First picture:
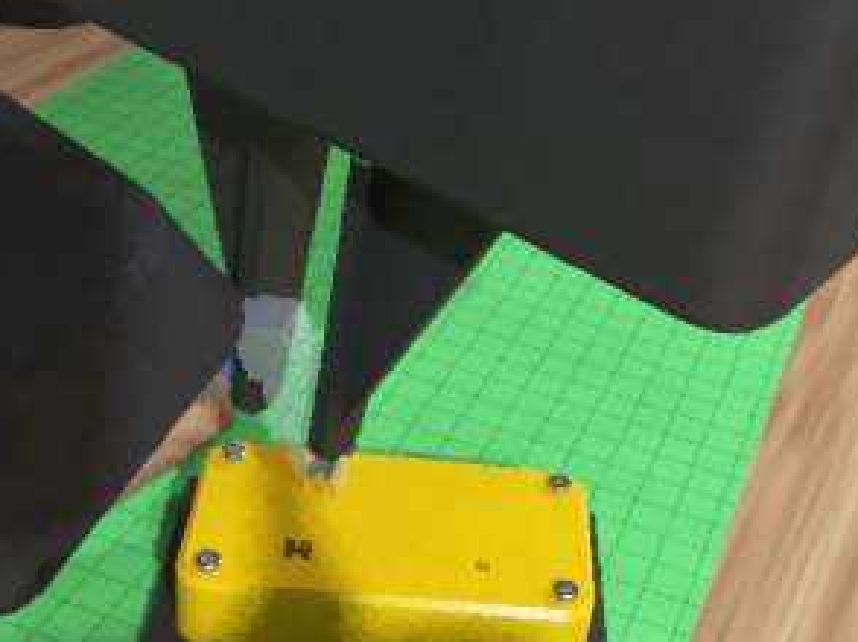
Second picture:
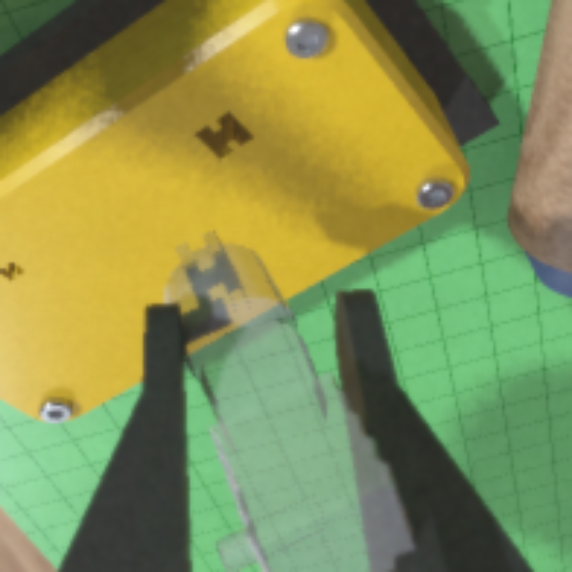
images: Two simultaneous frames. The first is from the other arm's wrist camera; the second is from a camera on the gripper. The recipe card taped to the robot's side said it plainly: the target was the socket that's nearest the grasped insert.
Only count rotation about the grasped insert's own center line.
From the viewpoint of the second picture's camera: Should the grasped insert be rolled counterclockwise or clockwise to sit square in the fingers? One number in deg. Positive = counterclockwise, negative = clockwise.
-16
